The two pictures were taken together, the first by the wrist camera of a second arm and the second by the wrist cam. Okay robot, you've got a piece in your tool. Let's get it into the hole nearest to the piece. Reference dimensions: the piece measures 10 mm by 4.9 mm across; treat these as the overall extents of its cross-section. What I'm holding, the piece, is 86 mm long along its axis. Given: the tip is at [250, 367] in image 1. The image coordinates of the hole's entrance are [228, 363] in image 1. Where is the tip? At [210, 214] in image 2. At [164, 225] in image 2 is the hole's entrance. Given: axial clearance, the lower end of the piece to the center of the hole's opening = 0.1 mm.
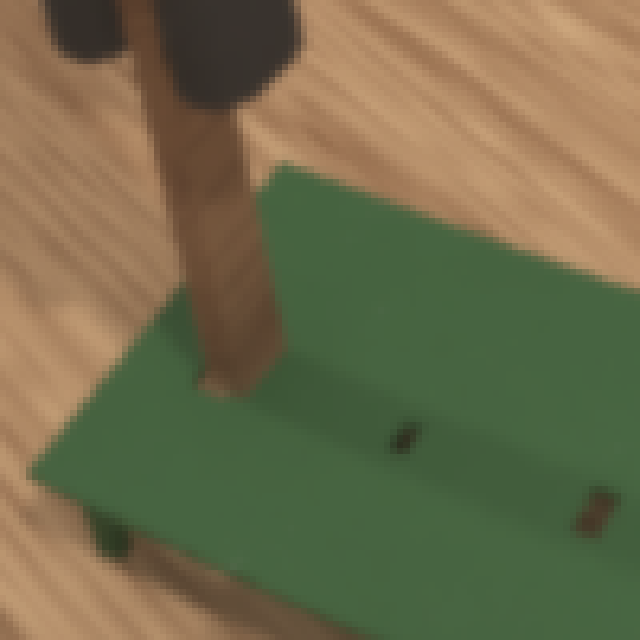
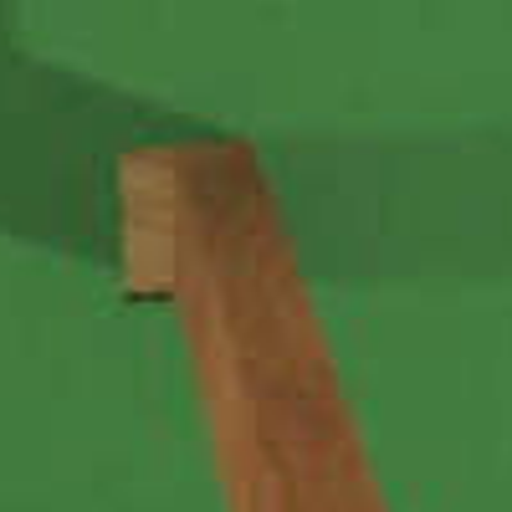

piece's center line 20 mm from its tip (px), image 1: [226, 267]
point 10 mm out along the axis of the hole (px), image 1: [216, 315]
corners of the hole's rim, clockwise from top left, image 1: [233, 329], [267, 343], [224, 399], [189, 384]
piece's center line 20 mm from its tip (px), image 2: [249, 340]
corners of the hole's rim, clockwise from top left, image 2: [119, 151], [204, 145], [209, 298], [125, 304]
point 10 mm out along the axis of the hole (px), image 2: [181, 285]
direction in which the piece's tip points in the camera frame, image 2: [-0.07, -0.27, 0.96]
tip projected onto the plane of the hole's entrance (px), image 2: [210, 213]
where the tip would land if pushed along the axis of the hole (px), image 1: [250, 368]

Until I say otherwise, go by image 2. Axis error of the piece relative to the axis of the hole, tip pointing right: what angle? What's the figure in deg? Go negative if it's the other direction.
0

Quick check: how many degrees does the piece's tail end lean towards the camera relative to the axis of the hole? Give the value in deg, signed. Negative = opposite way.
0

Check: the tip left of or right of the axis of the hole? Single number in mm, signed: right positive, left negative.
+3.0

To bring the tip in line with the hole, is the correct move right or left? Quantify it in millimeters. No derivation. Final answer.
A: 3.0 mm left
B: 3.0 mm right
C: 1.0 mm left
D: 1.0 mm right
A
